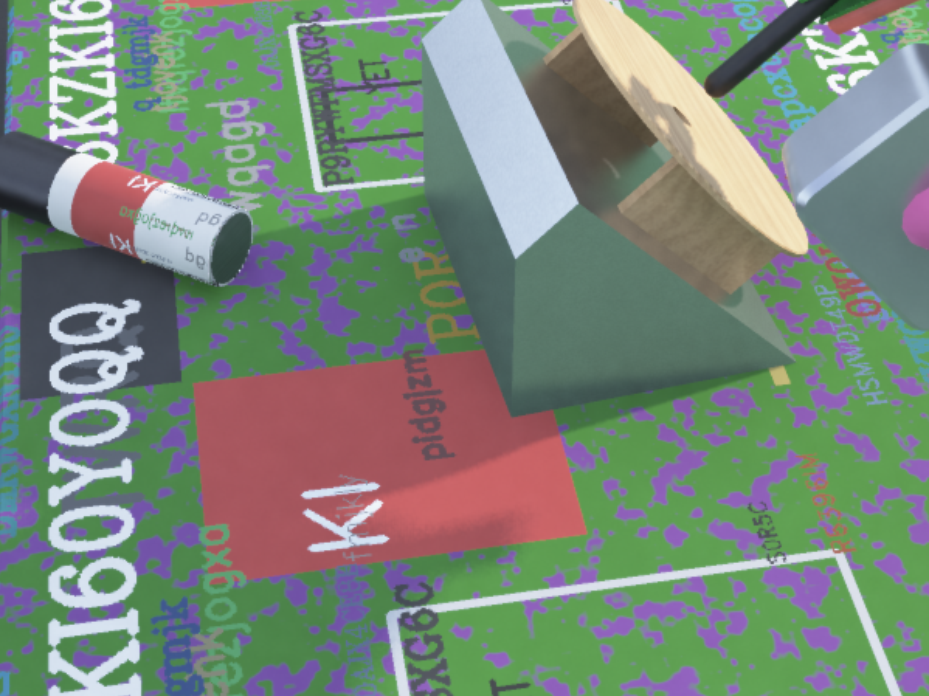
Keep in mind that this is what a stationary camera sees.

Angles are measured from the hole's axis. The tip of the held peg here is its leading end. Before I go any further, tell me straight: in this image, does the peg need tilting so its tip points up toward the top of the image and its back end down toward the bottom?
No
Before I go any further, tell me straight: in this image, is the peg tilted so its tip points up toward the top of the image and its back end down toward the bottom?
Yes
